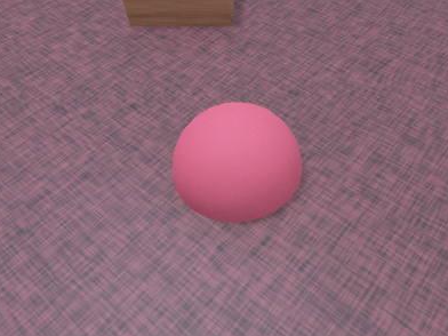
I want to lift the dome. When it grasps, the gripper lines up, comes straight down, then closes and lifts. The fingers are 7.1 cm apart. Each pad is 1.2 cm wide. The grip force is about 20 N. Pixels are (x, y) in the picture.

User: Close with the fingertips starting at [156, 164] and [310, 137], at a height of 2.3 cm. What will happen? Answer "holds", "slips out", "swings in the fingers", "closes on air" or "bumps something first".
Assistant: slips out
